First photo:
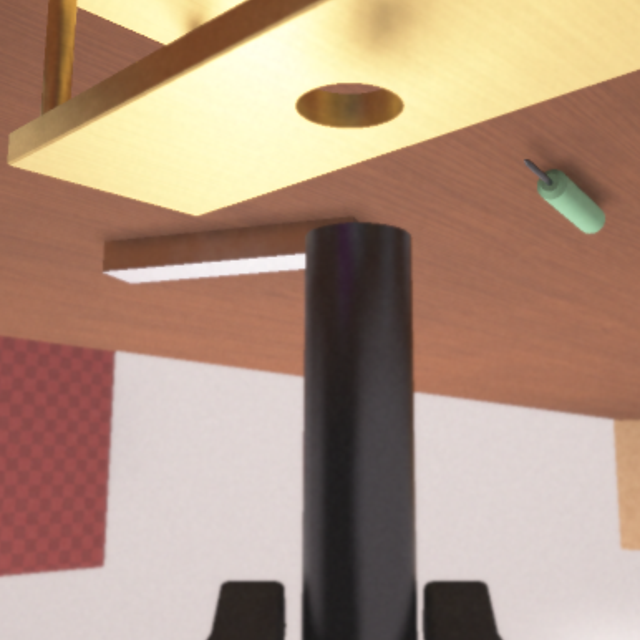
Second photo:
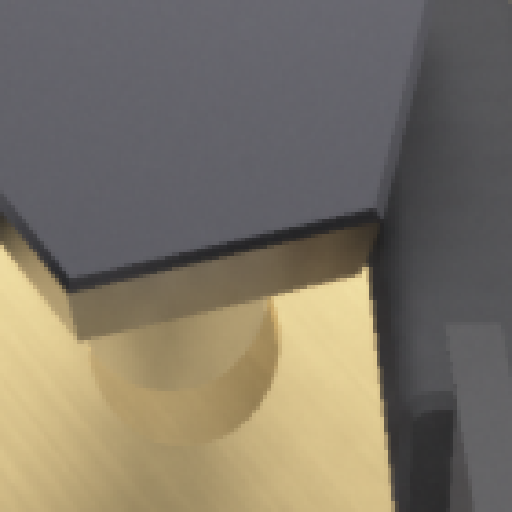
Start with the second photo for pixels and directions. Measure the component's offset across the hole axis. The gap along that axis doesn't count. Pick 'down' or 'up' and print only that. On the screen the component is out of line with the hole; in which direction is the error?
up
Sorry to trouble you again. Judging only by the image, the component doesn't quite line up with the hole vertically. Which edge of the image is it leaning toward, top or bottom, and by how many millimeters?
Top, 0.8 mm
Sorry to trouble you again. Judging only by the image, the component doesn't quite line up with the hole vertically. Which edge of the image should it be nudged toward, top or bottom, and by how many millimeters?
Bottom, 0.8 mm
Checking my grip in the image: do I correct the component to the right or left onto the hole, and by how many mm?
Right, 1.3 mm
